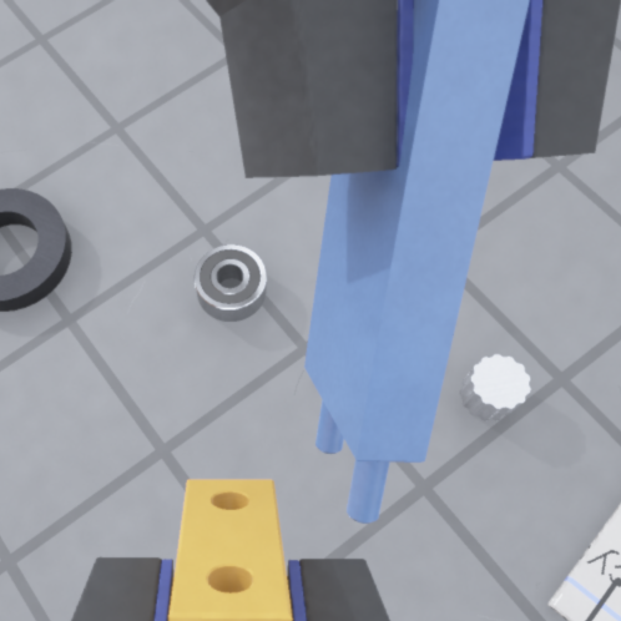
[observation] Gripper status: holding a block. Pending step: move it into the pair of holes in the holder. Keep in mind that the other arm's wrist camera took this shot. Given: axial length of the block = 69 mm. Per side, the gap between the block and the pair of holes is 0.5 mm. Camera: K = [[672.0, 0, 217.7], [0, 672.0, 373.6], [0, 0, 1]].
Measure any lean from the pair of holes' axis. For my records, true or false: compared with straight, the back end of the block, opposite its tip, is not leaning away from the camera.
True
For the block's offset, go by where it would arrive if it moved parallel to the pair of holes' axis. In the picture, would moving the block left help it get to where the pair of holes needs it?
Yes
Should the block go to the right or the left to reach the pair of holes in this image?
The left
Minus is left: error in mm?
14.3 mm
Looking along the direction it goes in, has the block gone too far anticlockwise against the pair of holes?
Yes
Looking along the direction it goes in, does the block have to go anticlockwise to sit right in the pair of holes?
No
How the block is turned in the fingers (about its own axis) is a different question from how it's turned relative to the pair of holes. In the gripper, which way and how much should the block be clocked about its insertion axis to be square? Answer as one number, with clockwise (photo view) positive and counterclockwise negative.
-16°
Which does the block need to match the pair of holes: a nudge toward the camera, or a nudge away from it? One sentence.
It needs a nudge toward the camera.
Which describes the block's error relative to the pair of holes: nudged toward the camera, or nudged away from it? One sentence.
It's nudged away from the camera.
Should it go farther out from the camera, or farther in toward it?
Farther in toward the camera, 13.2 mm.
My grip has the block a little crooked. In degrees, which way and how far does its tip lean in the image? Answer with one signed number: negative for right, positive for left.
5°
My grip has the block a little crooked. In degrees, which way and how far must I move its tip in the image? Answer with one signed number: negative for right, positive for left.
-5°
